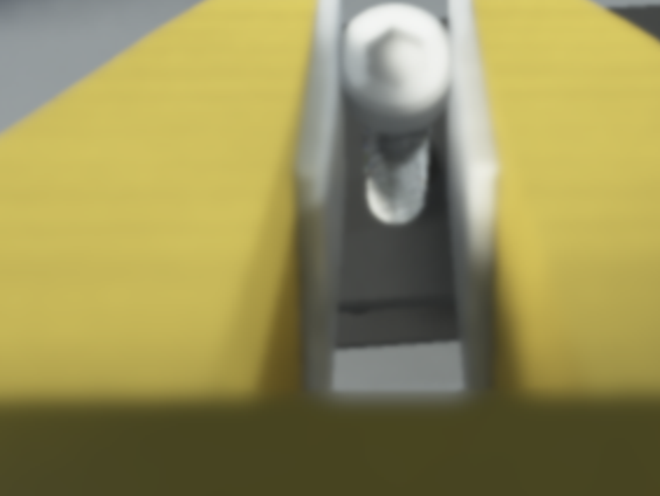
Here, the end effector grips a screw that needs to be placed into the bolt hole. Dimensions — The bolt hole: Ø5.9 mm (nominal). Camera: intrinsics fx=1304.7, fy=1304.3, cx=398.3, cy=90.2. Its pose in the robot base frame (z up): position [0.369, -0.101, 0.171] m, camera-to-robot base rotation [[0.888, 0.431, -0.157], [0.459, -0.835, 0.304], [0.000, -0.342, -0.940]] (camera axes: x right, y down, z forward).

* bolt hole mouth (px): (408, 162)
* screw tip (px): (396, 197)
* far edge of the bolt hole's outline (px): (408, 131)
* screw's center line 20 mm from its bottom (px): (396, 127)
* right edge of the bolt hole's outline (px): (441, 162)
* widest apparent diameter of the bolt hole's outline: 65 px
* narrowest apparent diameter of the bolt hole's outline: 62 px
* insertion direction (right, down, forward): [0.00, 0.34, 0.94]
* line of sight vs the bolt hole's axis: 17 degrees
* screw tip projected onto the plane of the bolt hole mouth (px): (396, 198)
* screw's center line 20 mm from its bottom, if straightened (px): (396, 127)
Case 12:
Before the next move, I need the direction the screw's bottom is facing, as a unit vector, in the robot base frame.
[0.00, 0.00, -1.00]
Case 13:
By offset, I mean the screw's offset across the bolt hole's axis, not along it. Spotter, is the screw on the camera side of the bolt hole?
Yes
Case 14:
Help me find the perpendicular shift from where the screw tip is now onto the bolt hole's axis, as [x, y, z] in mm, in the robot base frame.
[-0.6, 3.5, 0.0]
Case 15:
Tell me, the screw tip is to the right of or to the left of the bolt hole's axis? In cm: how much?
0.11 cm left
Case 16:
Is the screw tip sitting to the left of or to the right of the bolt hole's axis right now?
left
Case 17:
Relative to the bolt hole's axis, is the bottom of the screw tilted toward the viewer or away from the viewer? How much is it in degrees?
0 degrees
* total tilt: 0 degrees
